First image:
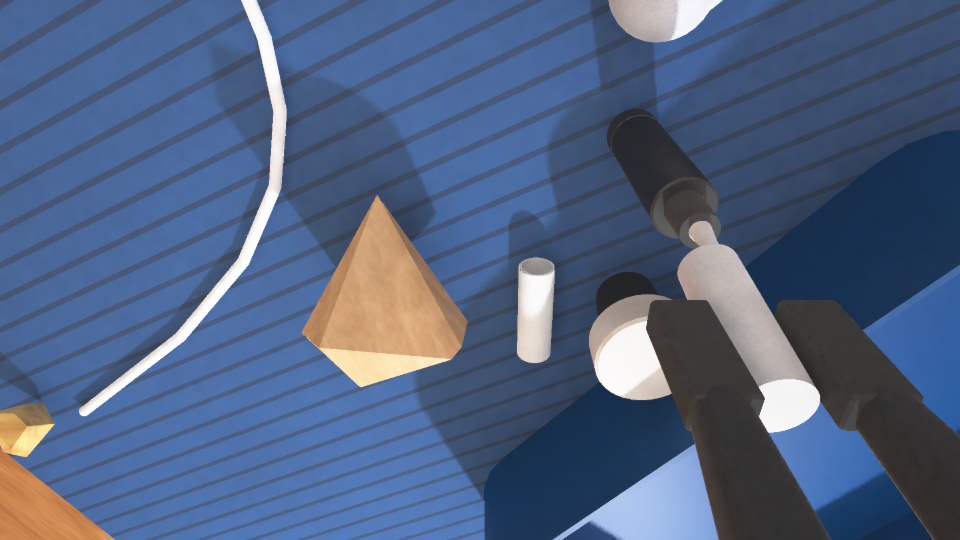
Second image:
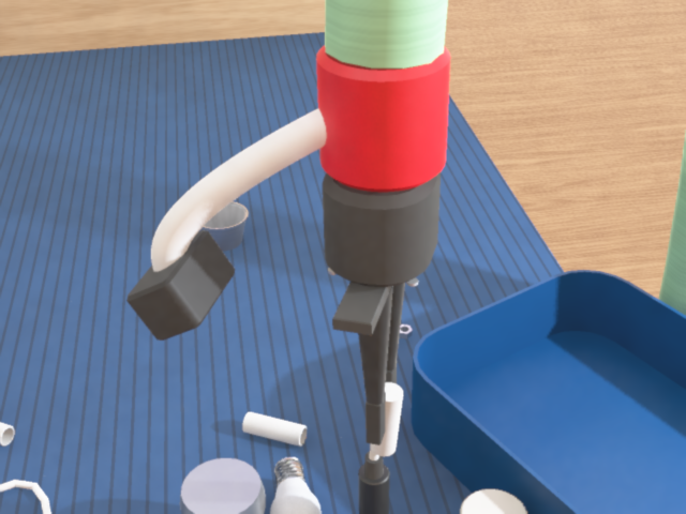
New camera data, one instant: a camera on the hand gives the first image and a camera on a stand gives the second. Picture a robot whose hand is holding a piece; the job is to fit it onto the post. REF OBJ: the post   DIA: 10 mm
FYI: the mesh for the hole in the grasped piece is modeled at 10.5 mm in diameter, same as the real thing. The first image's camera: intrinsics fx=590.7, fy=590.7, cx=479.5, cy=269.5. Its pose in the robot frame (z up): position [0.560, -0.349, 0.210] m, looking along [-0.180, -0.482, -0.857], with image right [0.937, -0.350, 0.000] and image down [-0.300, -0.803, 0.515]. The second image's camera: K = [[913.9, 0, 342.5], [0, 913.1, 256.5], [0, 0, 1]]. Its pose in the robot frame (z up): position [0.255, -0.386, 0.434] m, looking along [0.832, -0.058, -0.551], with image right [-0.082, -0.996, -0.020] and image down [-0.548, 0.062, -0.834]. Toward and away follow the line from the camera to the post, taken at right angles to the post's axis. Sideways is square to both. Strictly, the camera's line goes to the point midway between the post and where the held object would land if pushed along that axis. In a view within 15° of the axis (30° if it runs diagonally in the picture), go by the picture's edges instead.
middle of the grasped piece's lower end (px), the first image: [707, 267]
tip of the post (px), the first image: [711, 247]
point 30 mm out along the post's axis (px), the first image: [771, 333]
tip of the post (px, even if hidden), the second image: [373, 446]
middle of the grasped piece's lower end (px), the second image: [382, 447]
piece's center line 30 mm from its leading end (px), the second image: [388, 404]
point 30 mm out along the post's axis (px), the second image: [373, 401]
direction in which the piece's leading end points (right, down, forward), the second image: [-0.06, 0.81, 0.58]
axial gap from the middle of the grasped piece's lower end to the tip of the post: 0.7 mm
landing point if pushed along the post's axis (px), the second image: [382, 448]
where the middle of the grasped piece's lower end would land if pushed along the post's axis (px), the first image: [706, 266]
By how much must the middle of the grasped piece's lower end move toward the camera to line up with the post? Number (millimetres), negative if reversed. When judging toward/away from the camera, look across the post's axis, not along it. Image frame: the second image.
-1.2
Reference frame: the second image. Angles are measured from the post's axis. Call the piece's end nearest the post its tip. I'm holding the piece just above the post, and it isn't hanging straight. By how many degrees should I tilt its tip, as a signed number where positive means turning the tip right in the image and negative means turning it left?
4.6°
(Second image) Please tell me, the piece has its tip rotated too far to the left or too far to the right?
Too far to the left.
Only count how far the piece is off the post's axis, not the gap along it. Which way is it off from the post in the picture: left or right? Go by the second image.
Right
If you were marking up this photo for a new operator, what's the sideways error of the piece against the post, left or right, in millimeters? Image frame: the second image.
Right, 4.6 mm
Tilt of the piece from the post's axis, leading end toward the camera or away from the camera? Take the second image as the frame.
away
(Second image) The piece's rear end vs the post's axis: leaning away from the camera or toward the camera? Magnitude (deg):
toward, 2.1 degrees
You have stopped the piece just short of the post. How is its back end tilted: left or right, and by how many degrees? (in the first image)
Left, 3.8°
